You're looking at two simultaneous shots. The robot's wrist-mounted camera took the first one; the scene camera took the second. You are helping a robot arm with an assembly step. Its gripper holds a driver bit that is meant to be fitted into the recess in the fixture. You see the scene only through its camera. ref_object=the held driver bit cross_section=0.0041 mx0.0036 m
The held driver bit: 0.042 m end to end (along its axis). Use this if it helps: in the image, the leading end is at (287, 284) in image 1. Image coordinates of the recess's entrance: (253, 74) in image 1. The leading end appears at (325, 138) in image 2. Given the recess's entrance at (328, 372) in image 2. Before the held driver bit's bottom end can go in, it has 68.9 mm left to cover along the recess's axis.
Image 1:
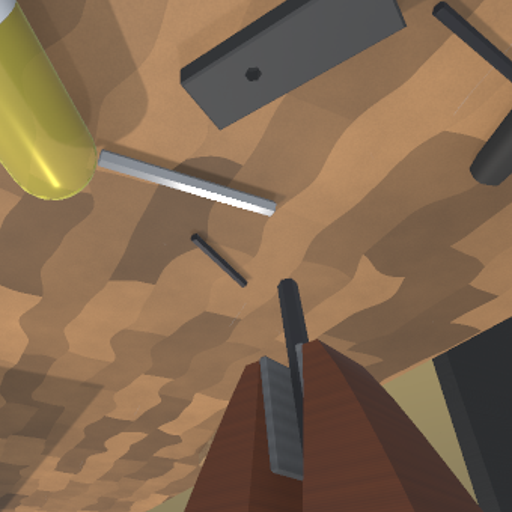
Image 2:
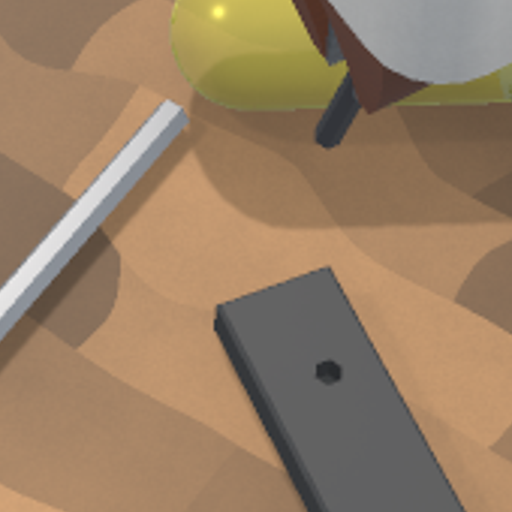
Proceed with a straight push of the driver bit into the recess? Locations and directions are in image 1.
No. Swing the driver bit's tail end 14 deg away from the camera, pivoting on its leading end. Roll it 7 deg clockwise, as seen from its tail end. Move the driver bit 1.7 mm left and 5.2 mm towards the camera. Then push it straight in.
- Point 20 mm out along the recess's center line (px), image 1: (258, 117)
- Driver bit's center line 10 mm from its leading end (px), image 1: (293, 320)
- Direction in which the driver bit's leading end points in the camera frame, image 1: [0.03, -0.59, 0.81]
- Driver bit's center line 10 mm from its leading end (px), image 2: (347, 101)
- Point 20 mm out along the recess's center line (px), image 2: (337, 308)
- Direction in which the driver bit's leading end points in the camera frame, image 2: [-0.22, 0.57, 0.79]
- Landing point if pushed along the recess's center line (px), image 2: (297, 380)
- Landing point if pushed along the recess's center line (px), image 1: (261, 88)
